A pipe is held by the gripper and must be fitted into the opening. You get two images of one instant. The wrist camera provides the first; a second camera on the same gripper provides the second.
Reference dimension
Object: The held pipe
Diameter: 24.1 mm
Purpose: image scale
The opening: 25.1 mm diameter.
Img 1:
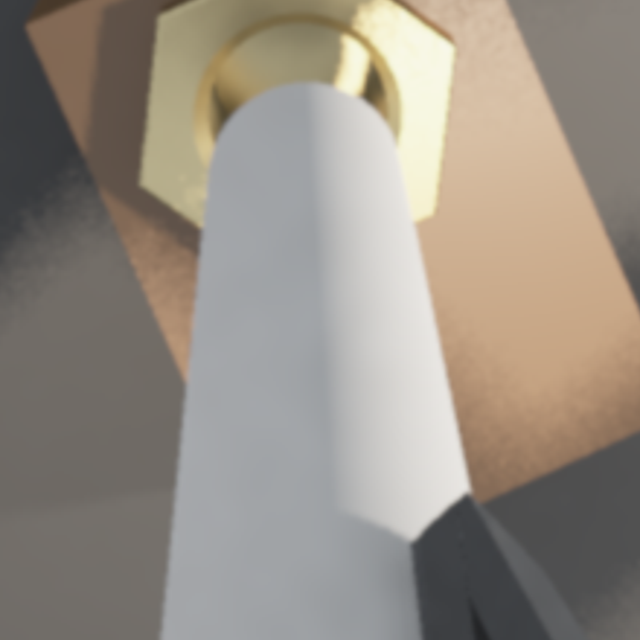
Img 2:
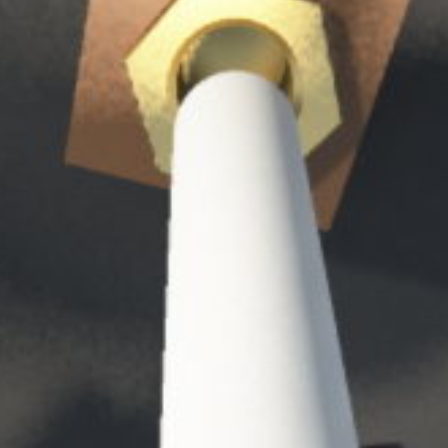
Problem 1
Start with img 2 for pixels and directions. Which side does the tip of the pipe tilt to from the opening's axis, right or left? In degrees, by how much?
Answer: Left, 0.3°
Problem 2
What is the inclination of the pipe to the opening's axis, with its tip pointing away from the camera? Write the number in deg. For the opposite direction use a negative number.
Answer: -0.3
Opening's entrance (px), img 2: [235, 93]
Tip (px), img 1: [305, 178]
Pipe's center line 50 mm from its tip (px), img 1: [314, 358]
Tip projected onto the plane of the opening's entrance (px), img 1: [300, 114]
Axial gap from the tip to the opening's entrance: 24.9 mm
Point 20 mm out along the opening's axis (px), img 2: [237, 128]
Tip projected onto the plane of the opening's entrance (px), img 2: [233, 93]
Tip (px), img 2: [236, 137]
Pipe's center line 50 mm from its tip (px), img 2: [244, 256]
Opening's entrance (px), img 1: [298, 116]
